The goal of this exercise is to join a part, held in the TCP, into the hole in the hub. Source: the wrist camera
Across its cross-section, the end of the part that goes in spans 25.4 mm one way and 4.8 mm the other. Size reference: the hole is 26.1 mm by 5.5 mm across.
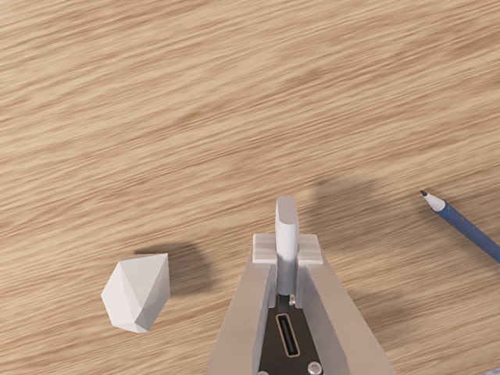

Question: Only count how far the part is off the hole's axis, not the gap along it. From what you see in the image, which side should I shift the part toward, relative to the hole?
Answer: The right
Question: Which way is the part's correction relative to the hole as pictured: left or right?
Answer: Right
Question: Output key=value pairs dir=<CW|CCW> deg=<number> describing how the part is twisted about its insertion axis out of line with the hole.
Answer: dir=CW deg=11
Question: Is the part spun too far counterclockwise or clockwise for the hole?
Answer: Clockwise
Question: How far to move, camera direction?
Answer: 2.9 mm away from the camera.
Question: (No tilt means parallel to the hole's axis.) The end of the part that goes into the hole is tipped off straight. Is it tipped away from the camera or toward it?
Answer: toward
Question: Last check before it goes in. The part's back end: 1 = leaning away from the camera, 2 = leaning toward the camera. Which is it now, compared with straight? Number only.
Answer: 1
